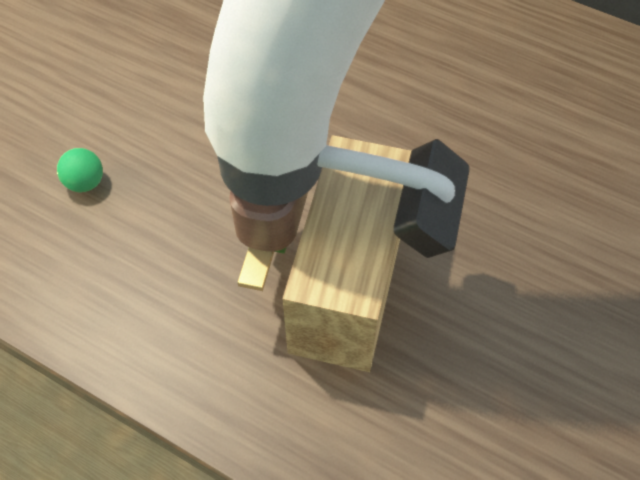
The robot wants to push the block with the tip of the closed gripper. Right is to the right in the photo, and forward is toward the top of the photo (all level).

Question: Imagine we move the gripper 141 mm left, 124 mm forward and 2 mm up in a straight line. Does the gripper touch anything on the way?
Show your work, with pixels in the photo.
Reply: Path of the gripper's tip: (278, 240) to (114, 111)
Height above the table: 16 mm to 18 mm
Nothing is in the way.
Answer: No.
